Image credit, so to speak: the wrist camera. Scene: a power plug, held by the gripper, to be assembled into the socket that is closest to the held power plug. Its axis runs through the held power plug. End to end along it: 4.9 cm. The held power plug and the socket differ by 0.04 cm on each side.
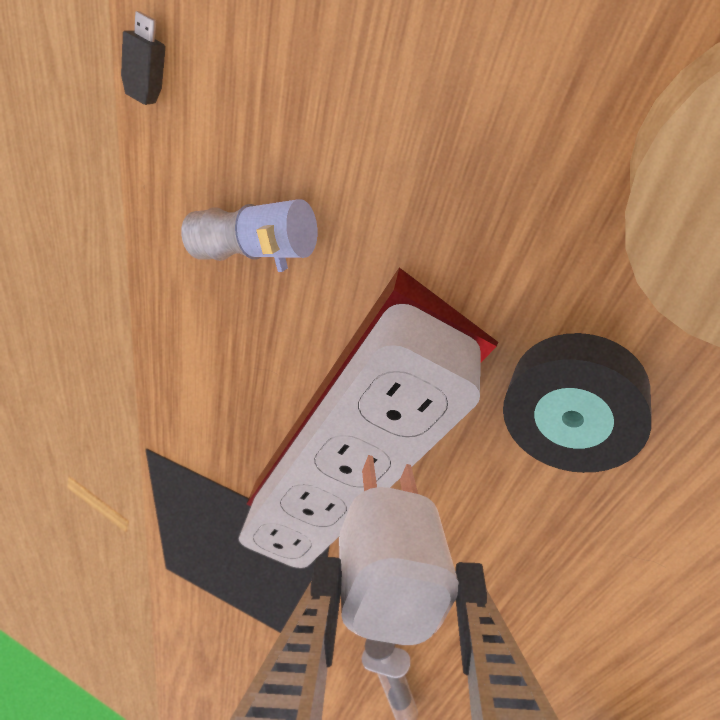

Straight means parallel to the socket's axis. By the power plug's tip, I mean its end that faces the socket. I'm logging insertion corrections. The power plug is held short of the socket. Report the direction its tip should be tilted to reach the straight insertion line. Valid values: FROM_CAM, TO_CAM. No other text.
TO_CAM

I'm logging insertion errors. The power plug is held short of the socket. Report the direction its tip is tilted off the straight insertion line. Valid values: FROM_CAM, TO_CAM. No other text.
FROM_CAM

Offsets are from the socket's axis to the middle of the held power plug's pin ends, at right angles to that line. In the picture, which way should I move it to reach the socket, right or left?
right

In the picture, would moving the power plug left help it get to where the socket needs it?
No

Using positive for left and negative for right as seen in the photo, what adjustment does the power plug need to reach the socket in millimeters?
-2.5 mm

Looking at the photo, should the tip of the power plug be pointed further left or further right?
It should be pointed further right.

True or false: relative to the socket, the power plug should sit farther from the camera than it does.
False

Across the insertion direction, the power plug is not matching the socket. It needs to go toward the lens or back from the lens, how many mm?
Toward the lens, 5.5 mm.

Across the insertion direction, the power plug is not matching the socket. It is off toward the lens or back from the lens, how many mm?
Back from the lens, 5.5 mm.

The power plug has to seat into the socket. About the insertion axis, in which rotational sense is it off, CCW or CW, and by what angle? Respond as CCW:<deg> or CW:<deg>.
CCW:10

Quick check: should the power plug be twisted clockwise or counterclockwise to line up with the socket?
clockwise

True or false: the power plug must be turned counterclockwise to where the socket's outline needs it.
False
